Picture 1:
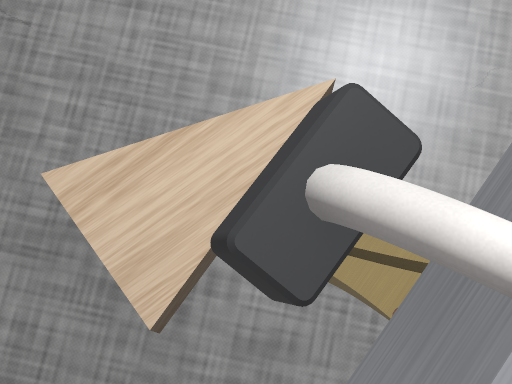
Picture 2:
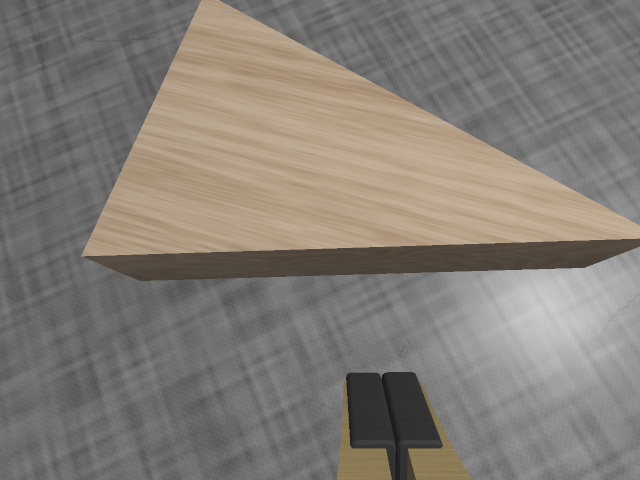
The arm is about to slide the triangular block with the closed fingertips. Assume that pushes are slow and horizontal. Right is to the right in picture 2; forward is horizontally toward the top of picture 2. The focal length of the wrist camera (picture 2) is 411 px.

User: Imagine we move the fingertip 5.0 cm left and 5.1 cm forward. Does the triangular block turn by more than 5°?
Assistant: Yes.

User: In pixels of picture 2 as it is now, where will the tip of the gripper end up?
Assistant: (187, 207)
